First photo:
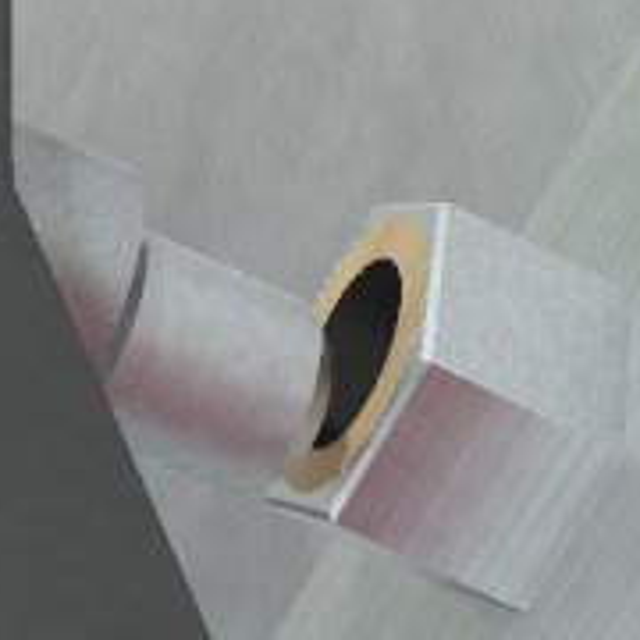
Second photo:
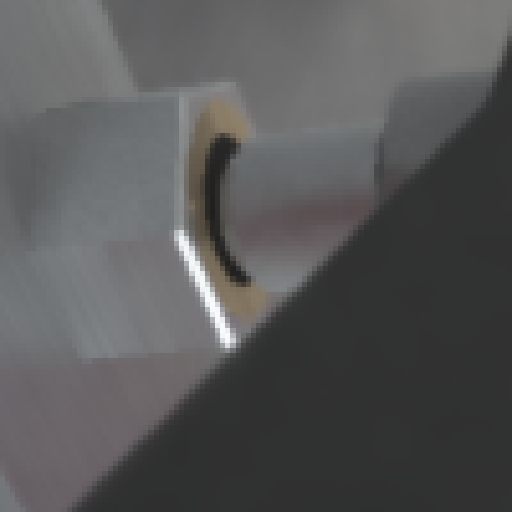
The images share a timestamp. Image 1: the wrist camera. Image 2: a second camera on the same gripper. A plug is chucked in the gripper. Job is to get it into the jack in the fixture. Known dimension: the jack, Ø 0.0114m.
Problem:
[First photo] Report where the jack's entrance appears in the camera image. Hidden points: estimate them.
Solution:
[350, 352]

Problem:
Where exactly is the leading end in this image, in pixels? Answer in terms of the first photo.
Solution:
[296, 410]

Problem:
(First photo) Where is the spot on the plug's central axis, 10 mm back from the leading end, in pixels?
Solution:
[136, 340]

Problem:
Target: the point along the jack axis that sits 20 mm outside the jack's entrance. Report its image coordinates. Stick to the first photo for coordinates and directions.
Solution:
[38, 202]

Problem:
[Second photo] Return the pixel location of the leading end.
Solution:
[242, 215]

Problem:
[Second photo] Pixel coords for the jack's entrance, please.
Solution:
[233, 210]

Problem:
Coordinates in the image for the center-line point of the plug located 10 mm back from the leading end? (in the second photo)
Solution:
[372, 202]

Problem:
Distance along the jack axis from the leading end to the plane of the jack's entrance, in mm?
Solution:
2.7 mm

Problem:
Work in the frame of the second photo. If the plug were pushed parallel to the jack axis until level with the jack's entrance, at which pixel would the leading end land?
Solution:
[208, 219]

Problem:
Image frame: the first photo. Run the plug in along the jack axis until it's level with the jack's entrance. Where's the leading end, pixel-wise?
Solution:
[338, 430]

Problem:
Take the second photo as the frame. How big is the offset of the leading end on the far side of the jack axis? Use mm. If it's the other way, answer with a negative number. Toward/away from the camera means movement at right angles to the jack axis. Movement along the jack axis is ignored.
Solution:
-5.0

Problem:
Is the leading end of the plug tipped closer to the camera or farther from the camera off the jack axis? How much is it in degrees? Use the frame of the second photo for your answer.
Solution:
Farther, 2 degrees

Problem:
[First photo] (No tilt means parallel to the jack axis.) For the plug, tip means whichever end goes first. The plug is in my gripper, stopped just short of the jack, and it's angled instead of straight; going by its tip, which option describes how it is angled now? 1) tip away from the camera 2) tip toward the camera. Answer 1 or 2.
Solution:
1

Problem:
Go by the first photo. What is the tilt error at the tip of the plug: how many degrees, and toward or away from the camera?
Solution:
2° away from the camera
